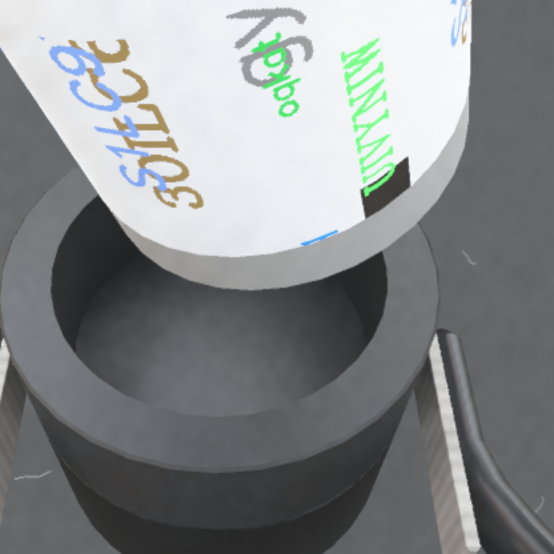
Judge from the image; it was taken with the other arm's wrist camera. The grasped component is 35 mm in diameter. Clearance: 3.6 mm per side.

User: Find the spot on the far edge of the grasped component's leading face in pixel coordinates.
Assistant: [277, 38]

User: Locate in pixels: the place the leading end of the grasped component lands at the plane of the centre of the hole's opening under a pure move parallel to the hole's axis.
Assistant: [271, 286]

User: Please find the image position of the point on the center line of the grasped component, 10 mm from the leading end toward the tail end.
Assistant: [258, 69]

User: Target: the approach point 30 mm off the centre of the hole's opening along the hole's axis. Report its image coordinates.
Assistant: [214, 58]

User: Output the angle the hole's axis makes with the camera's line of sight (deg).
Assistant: 40

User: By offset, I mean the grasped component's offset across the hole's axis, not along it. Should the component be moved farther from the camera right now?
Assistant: Yes

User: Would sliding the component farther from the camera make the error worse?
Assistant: No

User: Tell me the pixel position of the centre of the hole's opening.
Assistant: [219, 268]

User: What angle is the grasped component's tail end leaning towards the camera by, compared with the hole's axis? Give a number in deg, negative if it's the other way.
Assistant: 6

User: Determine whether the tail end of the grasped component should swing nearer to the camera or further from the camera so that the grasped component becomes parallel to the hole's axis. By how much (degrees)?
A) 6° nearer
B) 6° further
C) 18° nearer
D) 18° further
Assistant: B

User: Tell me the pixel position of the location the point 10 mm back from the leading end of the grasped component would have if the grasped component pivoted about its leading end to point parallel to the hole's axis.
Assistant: [288, 58]

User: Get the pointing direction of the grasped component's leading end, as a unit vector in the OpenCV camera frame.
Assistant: [0.27, 0.43, 0.86]

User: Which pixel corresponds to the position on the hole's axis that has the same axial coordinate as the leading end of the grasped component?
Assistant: [216, 128]

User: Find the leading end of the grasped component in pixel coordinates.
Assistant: [281, 147]

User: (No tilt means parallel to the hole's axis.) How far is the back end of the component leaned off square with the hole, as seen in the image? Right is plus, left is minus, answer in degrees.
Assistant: -15°

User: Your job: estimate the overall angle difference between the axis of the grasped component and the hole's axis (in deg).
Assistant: 17
